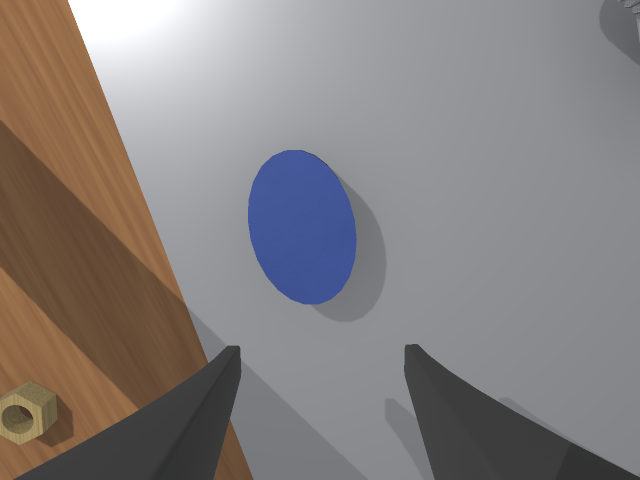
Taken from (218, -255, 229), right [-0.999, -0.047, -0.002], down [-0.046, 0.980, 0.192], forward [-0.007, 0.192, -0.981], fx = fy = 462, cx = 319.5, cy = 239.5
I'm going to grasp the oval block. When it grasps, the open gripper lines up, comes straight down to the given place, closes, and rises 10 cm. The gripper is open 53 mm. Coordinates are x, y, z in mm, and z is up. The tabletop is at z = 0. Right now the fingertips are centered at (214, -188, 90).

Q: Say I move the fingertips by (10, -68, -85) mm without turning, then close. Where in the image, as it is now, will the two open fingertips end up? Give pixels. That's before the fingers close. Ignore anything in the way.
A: (251, 147) and (362, 146)

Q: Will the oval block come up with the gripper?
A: No
